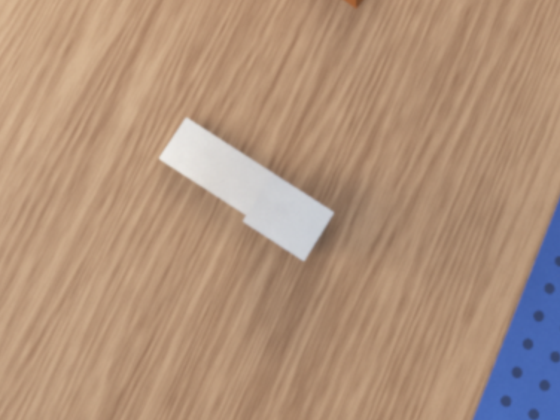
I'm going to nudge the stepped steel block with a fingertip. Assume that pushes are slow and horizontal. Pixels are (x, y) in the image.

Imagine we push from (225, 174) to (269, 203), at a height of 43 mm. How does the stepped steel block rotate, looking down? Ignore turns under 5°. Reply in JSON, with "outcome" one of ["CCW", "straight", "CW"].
{"outcome": "straight"}
